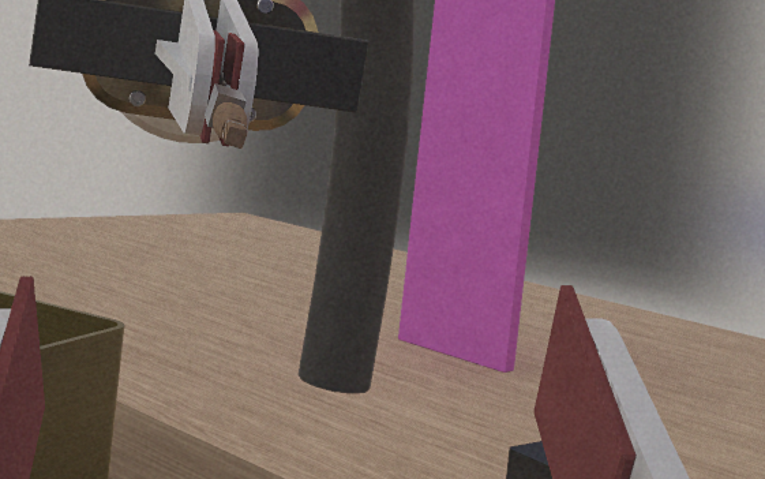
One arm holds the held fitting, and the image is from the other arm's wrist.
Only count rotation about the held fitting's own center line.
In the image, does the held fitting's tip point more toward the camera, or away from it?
toward

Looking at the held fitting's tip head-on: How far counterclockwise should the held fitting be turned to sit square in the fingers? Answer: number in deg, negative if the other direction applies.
9.1
